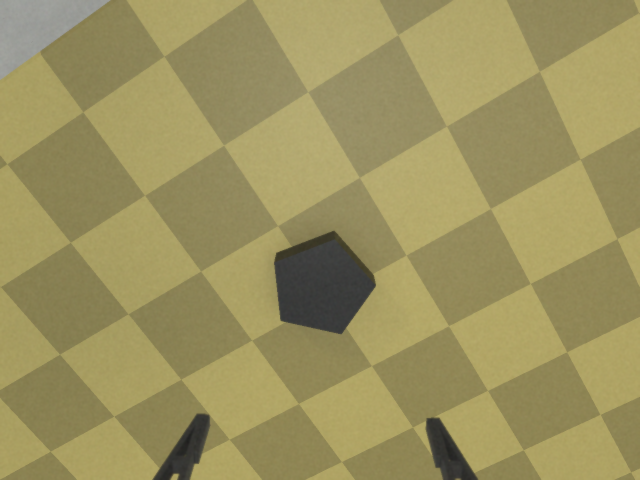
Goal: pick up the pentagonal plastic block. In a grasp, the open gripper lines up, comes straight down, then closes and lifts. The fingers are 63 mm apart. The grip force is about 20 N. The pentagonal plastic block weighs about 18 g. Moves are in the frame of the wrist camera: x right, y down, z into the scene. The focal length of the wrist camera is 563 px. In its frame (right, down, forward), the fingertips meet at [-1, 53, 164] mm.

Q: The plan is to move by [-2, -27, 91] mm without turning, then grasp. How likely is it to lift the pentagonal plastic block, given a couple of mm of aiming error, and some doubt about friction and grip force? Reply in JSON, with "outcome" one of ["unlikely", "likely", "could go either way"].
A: {"outcome": "unlikely"}
